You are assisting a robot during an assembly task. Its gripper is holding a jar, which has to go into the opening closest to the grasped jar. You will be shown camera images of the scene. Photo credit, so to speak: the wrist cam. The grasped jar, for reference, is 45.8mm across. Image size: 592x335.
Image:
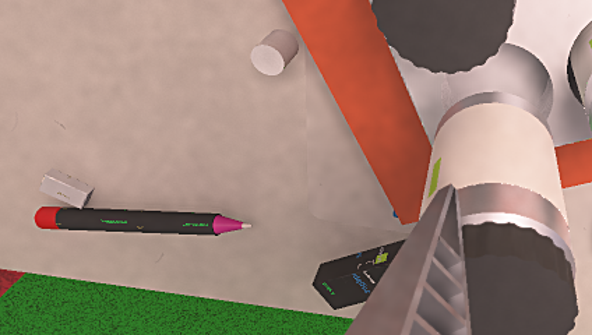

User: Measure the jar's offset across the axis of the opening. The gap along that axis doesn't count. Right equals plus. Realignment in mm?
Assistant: 2 mm
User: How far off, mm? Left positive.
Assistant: 2 mm
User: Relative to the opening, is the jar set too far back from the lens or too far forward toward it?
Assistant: Too far forward toward the lens, 3 mm.
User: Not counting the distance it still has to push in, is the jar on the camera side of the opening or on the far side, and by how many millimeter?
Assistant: On the camera side, 3 mm.
